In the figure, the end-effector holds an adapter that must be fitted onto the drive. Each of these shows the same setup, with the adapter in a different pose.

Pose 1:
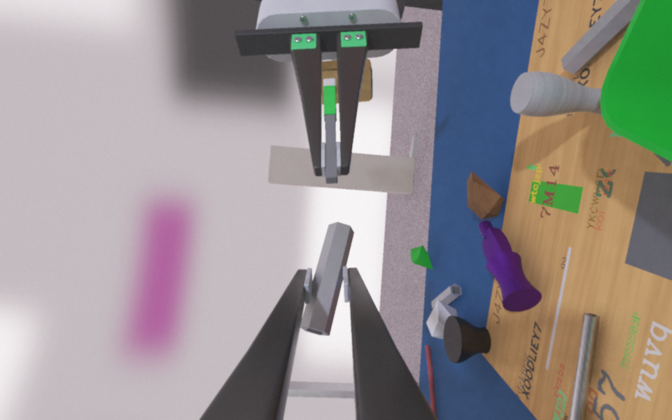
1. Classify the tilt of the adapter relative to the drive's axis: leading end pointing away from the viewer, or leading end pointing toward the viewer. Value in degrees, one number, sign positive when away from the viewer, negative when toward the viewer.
-4

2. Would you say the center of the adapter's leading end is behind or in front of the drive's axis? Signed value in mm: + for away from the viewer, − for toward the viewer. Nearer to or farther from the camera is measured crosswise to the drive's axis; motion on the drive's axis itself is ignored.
-1.0

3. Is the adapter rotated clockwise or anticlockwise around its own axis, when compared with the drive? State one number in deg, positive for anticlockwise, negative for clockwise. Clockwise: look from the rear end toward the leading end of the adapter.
-14

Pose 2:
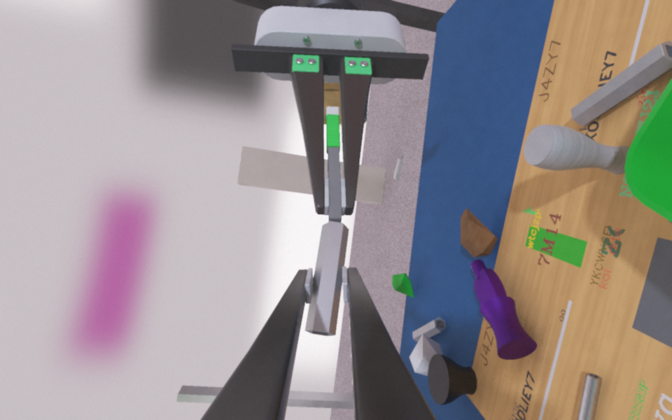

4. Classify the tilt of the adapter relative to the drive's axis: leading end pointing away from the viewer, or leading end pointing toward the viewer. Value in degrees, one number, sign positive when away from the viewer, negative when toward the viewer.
-7

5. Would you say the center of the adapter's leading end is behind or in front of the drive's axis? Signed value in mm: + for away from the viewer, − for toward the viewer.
-1.7

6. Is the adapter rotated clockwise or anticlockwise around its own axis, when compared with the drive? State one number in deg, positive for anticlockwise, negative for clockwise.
-1

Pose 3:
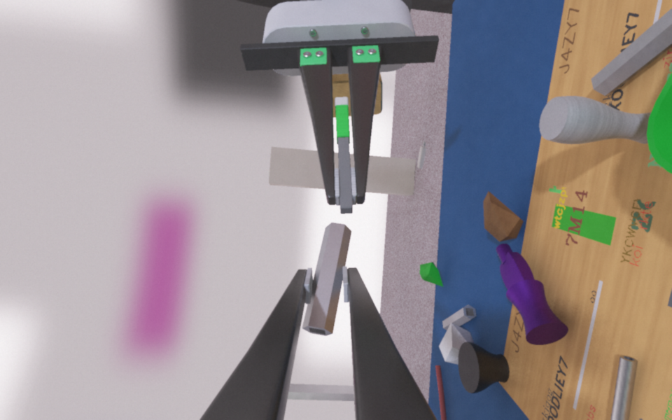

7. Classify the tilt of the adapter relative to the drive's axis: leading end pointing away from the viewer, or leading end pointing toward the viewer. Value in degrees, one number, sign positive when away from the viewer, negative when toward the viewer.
-1

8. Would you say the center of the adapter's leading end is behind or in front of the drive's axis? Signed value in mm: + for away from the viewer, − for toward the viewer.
2.9

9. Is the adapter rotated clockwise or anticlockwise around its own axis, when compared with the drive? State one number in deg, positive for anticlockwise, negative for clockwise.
0

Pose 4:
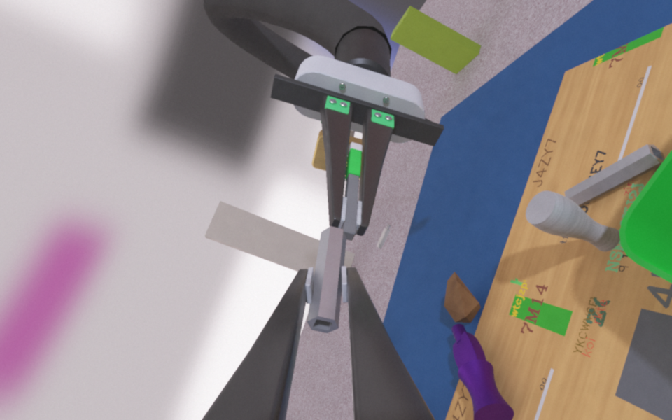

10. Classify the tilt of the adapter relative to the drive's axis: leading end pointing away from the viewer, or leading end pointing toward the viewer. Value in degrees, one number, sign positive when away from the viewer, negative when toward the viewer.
0

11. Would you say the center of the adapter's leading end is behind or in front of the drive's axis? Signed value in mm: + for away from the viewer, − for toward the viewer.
-1.6

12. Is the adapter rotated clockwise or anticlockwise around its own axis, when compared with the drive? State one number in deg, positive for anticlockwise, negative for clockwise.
0
